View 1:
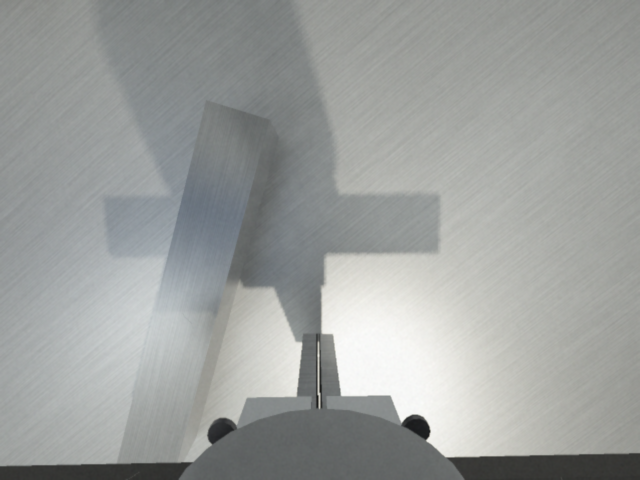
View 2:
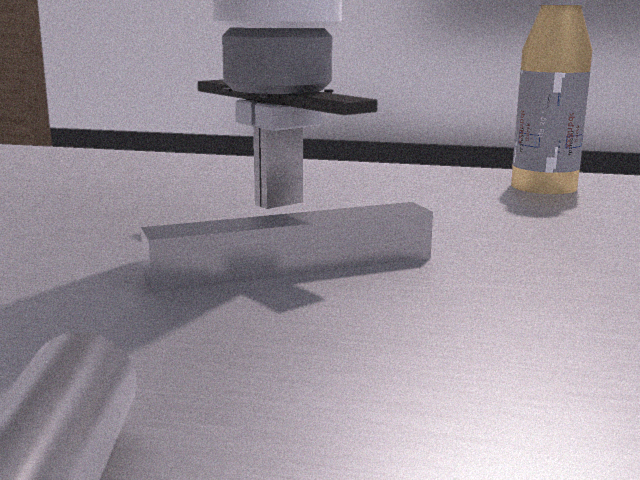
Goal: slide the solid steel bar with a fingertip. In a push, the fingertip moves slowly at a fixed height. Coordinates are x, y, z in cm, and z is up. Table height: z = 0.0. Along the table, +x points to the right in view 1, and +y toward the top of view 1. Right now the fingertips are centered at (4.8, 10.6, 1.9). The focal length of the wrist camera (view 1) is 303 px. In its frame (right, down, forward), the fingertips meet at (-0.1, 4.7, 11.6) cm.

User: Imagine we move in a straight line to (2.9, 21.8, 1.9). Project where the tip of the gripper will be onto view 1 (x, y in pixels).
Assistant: (263, 49)

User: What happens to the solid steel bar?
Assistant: It slides along with almost no turn.
